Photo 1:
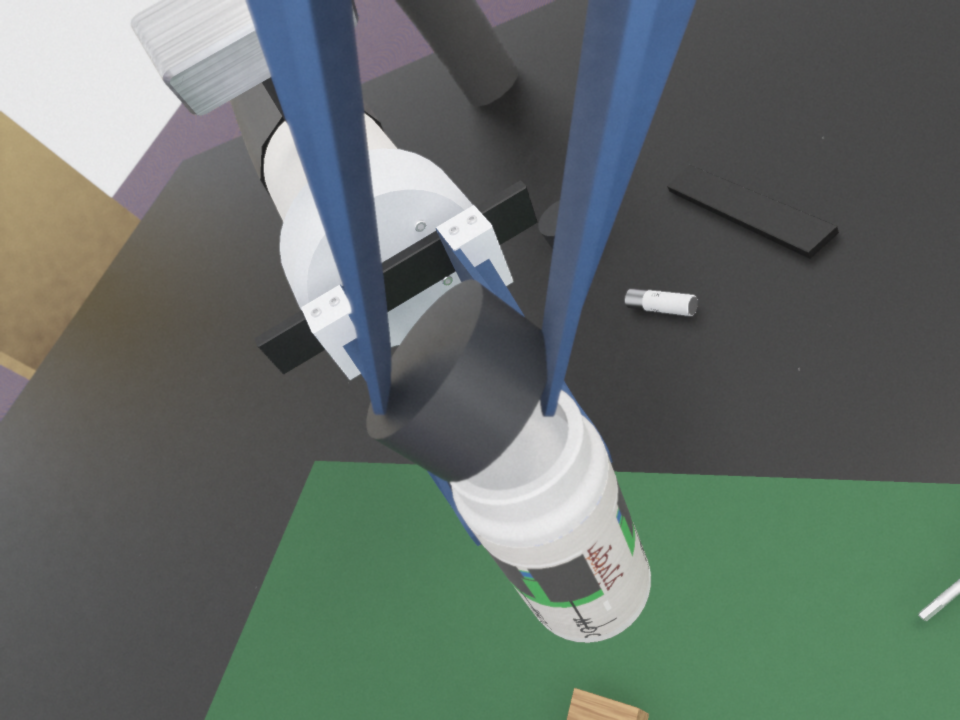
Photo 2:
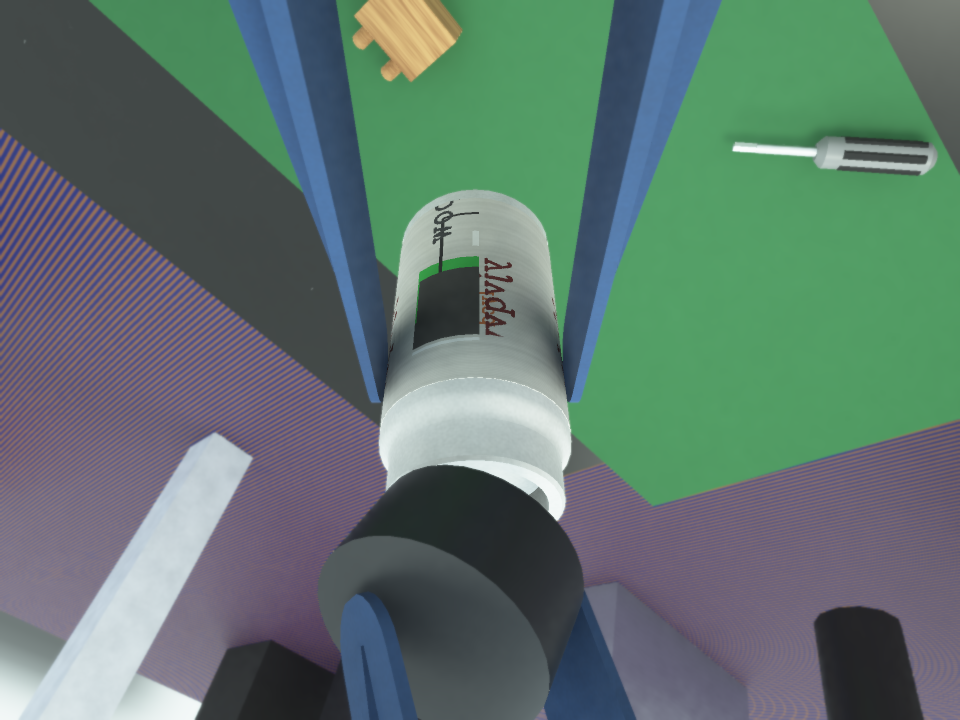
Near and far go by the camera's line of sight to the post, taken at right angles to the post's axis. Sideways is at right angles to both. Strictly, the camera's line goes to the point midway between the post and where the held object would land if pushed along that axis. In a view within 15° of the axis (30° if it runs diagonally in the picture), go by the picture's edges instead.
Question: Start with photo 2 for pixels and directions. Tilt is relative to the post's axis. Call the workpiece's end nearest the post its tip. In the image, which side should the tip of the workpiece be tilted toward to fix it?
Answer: Left
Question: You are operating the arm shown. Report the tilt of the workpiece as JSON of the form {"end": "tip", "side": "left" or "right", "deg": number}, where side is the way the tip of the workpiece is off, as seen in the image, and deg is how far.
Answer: {"end": "tip", "side": "right", "deg": 23}
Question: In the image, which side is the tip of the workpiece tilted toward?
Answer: Right
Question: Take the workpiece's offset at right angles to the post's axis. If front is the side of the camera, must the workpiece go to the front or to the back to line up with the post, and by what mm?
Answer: To the back, 2.1 mm.
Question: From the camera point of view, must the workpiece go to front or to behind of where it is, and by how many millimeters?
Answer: To behind, 2.1 mm
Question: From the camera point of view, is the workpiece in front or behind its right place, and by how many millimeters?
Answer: In front, 2.1 mm
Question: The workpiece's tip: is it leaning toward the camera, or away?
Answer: away
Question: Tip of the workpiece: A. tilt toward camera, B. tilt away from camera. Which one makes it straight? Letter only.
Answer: A
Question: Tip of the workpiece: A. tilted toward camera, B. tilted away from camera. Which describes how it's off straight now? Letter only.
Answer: B
